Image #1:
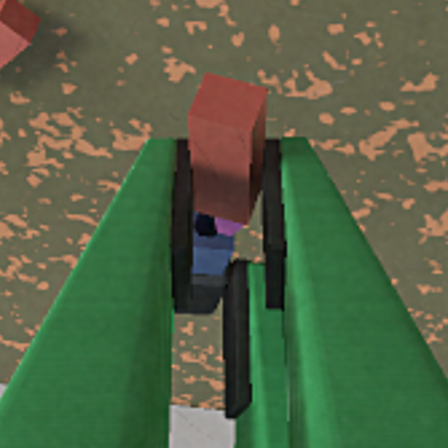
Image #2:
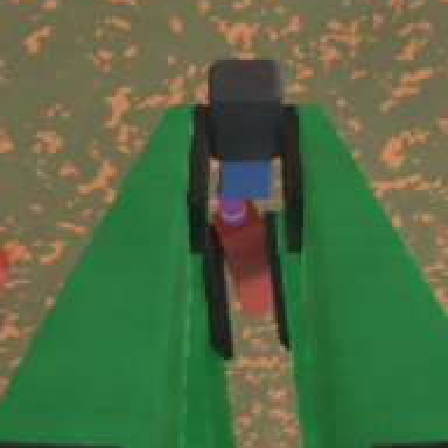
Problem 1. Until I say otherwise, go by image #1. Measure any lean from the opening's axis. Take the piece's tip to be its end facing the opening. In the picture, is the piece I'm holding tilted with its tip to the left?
No
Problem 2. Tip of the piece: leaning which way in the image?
Right
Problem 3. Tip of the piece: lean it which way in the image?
Left
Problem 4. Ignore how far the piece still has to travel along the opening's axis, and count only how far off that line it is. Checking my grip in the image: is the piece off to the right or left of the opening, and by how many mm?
Right, 3.1 mm
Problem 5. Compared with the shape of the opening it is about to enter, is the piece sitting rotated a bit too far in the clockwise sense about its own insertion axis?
Yes
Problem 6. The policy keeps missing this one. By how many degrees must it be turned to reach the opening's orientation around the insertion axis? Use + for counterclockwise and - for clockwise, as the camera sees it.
18°
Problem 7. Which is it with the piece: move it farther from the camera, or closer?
Move it closer to the camera, 1.1 mm.
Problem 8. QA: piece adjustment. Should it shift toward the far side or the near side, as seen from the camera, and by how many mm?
Near side, 1.1 mm
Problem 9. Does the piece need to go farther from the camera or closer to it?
Closer to the camera, by 1.1 mm.
